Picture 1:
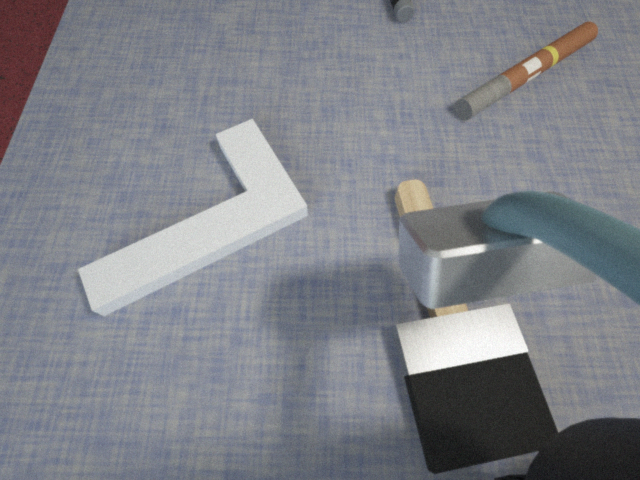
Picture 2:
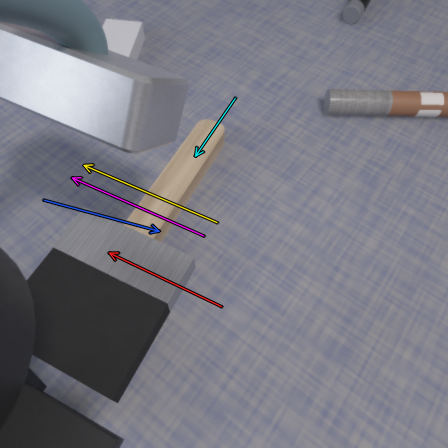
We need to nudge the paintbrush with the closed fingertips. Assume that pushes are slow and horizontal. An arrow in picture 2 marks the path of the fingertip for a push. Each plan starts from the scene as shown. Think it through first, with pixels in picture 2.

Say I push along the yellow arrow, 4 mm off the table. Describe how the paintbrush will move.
Center of mass: [128, 253]
Path: [217, 222] to [84, 165]
Looking along the push, its line passes 38 mm right of the center of mass.
Pushing on the right turns it counterclockwise.
Answer: It slides, and turns counterclockwise by about 45° (seen from above).

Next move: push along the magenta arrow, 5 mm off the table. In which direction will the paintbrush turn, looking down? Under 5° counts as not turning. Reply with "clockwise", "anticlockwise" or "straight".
Center of mass: [128, 253]
Path: [204, 236] to [72, 178]
Looking along the push, its line passes 27 mm right of the center of mass.
Pushing on the right turns it counterclockwise.
Answer: anticlockwise
